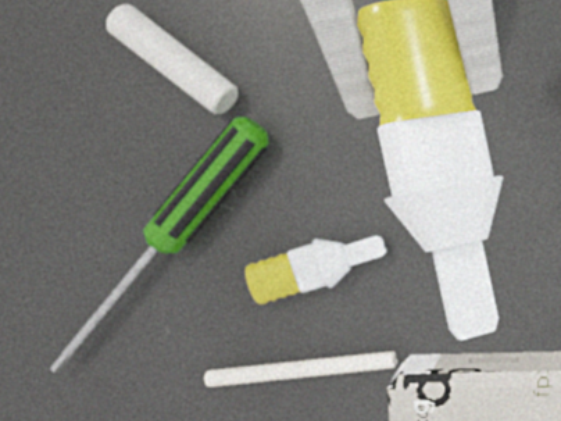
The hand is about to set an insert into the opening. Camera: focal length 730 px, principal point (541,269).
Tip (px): (476,334)
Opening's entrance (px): (493,360)
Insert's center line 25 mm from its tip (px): (447,202)
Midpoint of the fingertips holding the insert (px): (427,102)
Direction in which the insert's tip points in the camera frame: [0.20, 0.98, 0.08]
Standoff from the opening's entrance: 0.62 cm
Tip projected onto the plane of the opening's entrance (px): (477,366)
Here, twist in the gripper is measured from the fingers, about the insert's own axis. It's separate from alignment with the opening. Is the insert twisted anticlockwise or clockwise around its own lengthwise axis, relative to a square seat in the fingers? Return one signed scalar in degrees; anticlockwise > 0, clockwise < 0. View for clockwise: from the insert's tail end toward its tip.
26
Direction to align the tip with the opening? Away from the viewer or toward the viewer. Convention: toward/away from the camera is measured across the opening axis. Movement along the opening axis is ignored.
Away
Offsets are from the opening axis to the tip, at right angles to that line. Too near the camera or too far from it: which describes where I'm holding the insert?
Too near the camera.
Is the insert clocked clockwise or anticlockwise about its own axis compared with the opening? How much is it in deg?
26 degrees anticlockwise
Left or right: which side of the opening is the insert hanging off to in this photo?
left
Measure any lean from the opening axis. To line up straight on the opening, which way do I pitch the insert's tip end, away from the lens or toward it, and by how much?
Away from the lens, 7°
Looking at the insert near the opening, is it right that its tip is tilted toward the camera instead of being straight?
Yes
